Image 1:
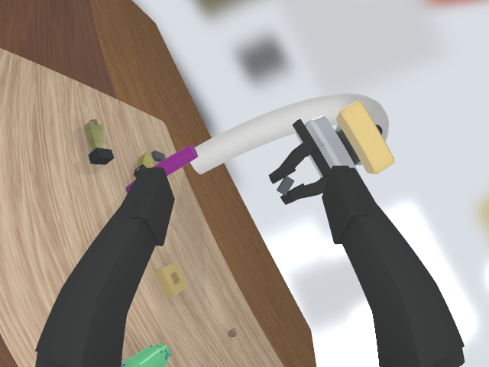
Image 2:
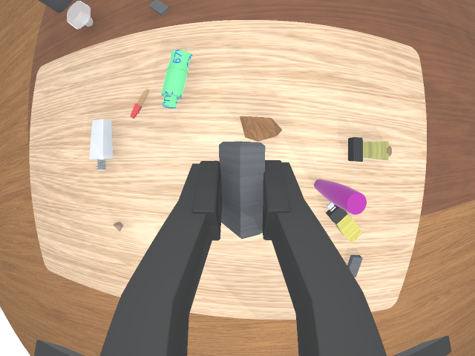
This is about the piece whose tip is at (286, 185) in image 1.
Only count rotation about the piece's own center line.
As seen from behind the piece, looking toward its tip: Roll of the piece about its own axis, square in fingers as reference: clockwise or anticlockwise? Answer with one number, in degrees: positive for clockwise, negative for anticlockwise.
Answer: 29
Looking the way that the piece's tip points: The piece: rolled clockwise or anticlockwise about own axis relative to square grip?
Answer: clockwise
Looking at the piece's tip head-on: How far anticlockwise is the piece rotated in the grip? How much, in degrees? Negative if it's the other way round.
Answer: 29
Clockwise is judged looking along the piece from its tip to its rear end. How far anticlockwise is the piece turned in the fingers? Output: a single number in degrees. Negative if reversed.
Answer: 29
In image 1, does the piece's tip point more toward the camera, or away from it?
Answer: toward
